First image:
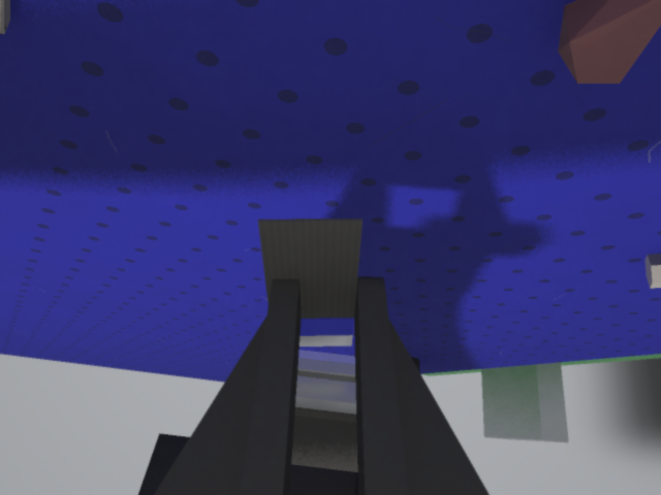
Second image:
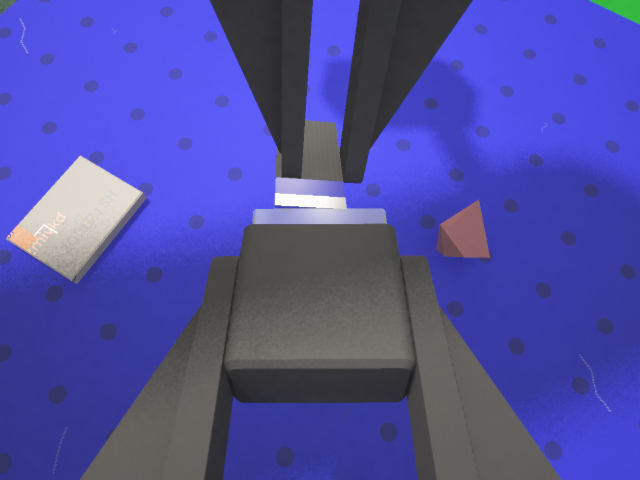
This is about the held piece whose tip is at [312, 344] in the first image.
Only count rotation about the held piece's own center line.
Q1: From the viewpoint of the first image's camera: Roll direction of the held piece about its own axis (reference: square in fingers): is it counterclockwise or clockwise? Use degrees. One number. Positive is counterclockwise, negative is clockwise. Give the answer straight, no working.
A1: +2

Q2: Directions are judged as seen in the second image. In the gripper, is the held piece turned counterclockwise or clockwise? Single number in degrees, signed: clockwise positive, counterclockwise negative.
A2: +2
